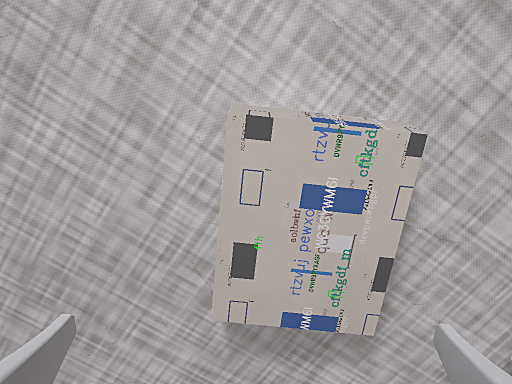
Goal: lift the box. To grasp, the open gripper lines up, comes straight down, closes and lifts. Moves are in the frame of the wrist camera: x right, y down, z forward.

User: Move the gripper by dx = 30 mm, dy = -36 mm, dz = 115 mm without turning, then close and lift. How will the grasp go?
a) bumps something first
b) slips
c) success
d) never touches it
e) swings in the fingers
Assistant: c

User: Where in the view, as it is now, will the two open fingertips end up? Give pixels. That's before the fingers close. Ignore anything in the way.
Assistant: [214, 199] and [398, 203]

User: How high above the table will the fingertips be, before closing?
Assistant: 8 mm
